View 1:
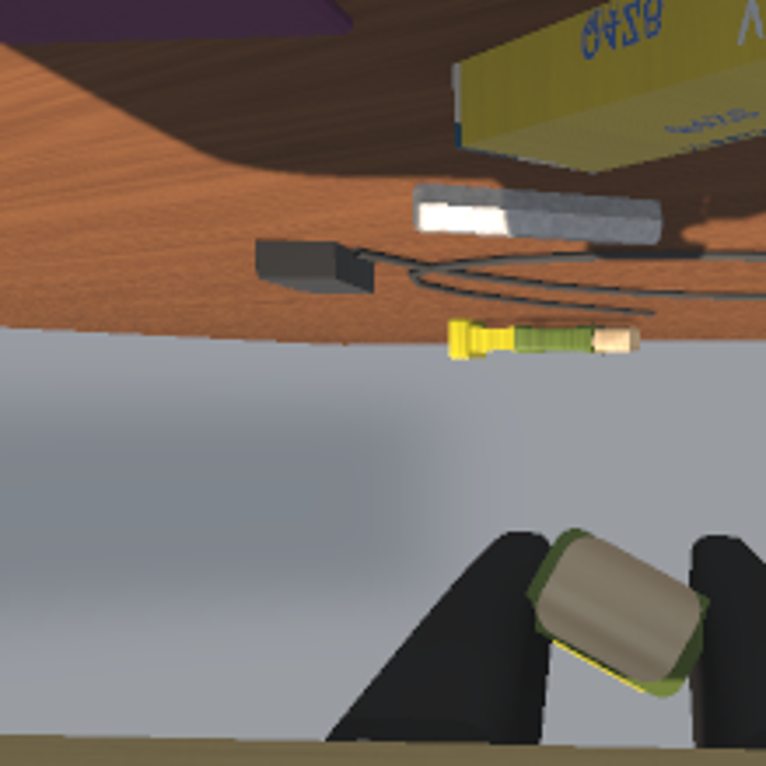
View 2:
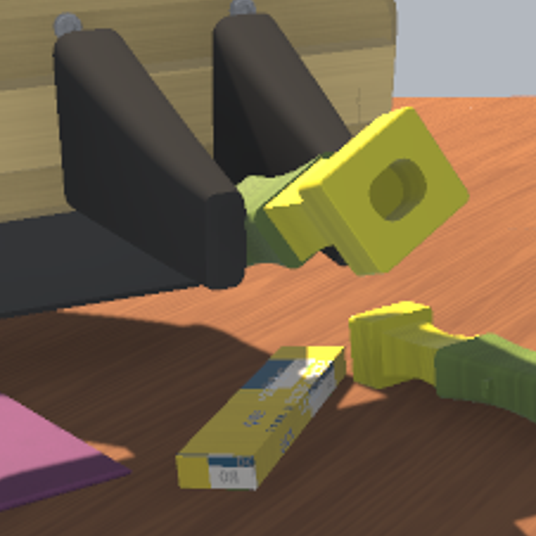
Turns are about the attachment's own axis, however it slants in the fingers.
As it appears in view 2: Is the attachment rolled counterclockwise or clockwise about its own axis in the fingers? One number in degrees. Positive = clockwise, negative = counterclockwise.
-28
